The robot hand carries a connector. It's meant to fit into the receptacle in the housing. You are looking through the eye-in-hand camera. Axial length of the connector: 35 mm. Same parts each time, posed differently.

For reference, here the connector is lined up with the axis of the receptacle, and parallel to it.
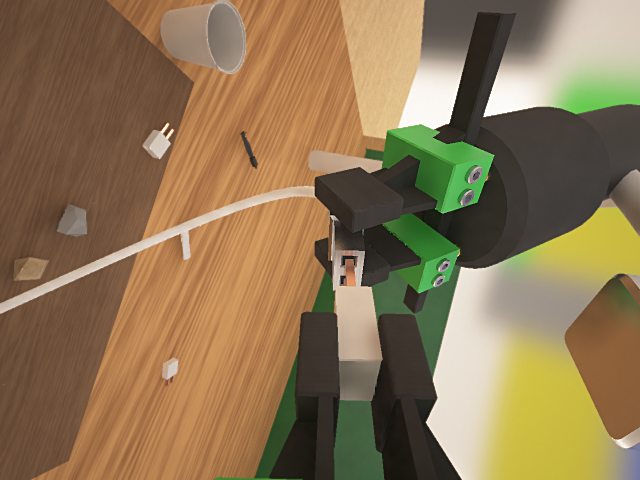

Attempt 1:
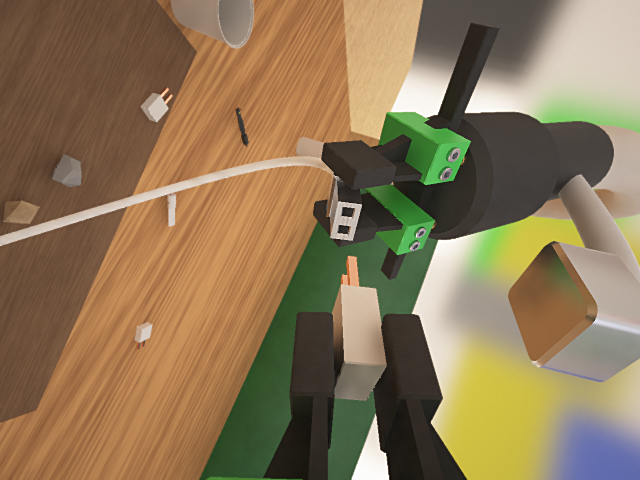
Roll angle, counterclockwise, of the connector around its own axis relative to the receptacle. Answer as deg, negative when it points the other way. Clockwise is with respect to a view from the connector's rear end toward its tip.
-1
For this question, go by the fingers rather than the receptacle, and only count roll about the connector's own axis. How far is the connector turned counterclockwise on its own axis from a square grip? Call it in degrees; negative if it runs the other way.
-8
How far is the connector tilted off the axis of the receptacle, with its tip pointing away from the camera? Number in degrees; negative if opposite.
-2
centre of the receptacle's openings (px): [345, 221]

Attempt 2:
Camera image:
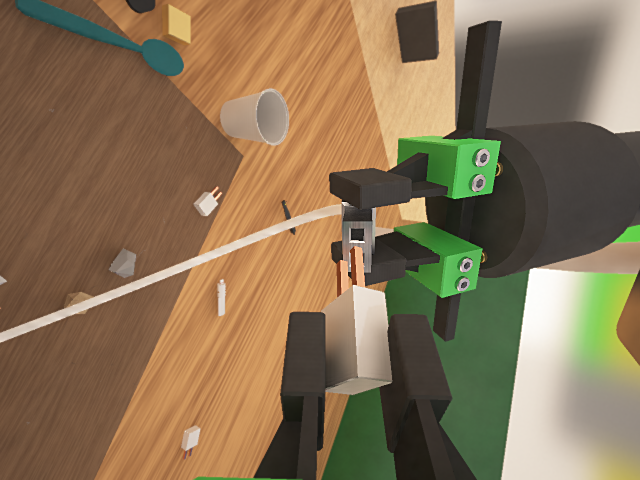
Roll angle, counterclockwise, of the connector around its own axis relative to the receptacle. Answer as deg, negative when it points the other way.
-31
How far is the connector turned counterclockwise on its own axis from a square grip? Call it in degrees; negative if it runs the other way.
-25
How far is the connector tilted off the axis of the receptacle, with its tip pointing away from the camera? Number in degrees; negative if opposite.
-32
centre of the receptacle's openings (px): [357, 247]

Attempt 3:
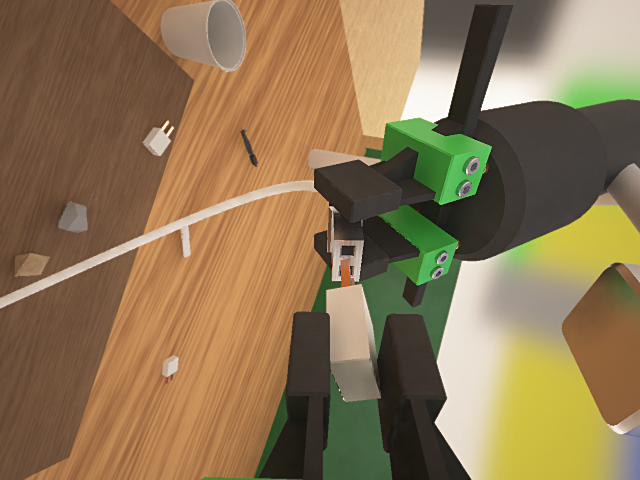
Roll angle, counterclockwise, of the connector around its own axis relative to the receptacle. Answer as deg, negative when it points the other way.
16
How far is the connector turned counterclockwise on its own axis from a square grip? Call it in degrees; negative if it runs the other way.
16
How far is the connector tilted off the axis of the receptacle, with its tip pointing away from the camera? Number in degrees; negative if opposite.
0
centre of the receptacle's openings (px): [347, 261]
